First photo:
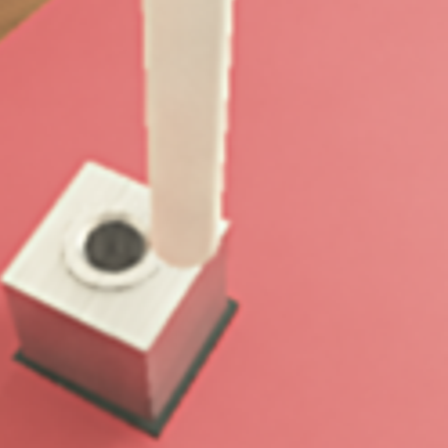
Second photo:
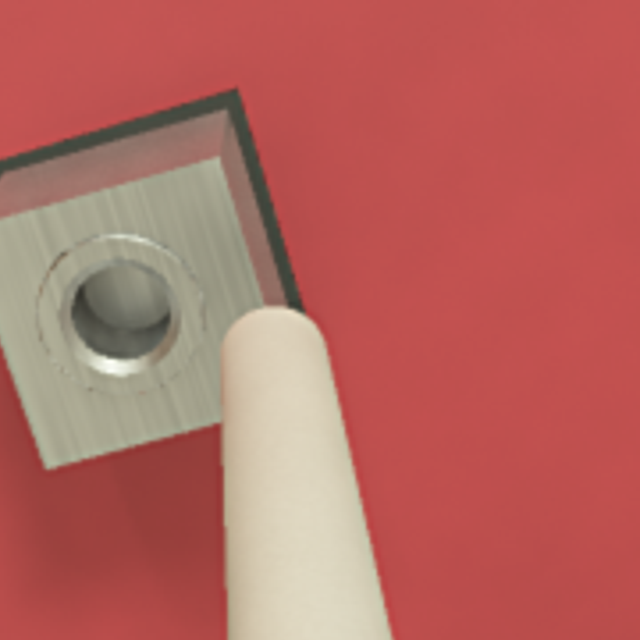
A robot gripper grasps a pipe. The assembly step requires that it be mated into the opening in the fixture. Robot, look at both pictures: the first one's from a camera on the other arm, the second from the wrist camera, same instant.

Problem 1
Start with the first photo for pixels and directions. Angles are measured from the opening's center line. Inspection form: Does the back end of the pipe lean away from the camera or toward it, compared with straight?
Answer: The back end leans 2° toward the camera.
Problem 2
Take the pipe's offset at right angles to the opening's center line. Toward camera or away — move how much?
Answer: 18.9 mm away from the camera.
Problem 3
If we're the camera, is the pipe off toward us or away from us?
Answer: toward us
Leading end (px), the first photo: (184, 239)
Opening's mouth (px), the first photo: (113, 242)
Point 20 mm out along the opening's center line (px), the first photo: (107, 198)
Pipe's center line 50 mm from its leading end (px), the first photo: (186, 112)
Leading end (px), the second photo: (273, 358)
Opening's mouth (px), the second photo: (120, 317)
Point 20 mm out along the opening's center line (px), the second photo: (107, 356)
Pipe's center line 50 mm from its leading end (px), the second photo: (290, 493)
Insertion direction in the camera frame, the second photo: [0.00, -0.29, 0.96]
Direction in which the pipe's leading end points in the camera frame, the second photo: [-0.05, -0.29, 0.96]
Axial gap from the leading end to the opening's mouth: 26.4 mm
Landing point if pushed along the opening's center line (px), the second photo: (274, 305)
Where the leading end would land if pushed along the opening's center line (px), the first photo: (186, 296)
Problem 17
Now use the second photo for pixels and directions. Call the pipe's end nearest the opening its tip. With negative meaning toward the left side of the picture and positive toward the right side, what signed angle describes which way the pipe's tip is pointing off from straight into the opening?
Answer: -3°
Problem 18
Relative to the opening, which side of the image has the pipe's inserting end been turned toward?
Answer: Left
